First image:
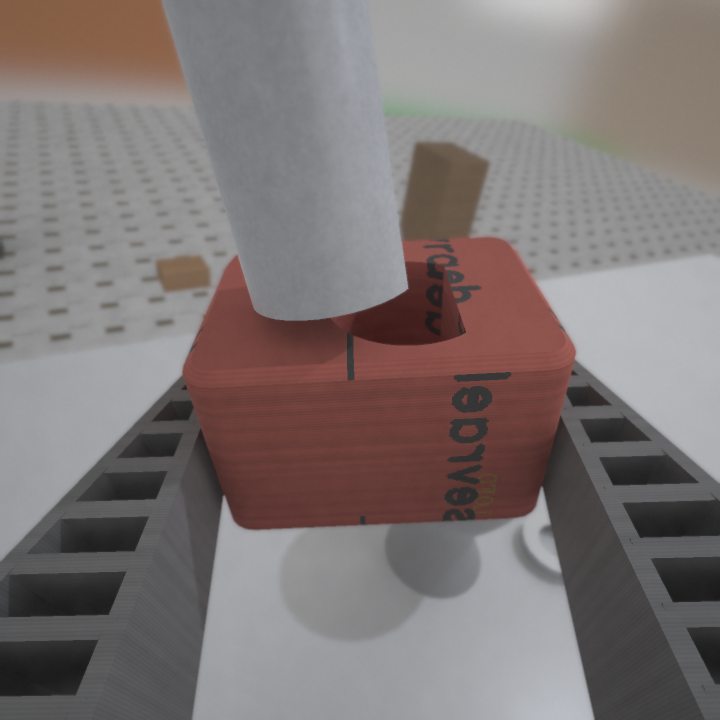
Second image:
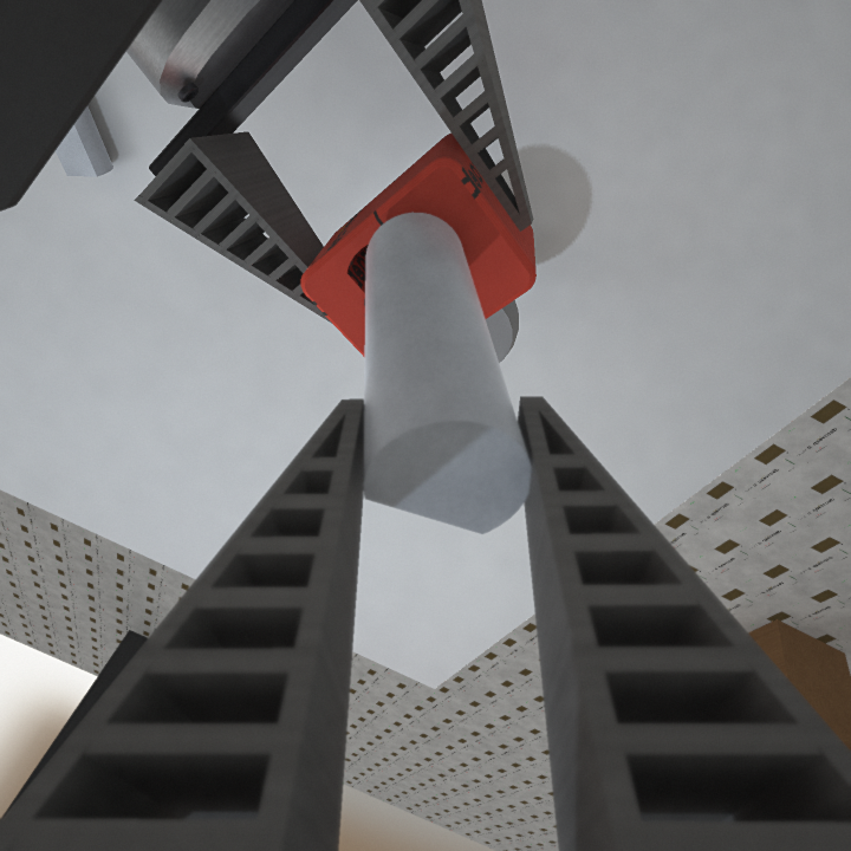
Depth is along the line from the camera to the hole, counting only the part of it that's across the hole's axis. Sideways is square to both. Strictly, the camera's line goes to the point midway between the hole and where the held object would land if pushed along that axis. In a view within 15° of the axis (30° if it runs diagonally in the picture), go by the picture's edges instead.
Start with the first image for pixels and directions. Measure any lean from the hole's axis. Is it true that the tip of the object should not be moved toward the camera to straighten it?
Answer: Yes
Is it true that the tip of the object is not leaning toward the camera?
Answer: No
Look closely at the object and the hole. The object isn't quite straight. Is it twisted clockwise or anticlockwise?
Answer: anticlockwise
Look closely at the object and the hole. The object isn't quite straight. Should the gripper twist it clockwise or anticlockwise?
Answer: clockwise
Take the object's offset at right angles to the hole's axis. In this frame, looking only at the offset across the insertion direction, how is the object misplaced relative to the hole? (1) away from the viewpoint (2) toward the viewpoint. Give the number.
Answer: 2
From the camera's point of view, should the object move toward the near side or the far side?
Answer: Toward the far side.
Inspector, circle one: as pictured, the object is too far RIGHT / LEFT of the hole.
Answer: Left
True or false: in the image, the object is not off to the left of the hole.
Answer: False
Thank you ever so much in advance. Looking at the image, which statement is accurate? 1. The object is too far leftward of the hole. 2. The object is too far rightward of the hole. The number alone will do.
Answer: 1
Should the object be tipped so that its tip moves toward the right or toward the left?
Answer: Its tip should move toward the left.
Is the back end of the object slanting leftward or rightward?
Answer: It slants leftward.
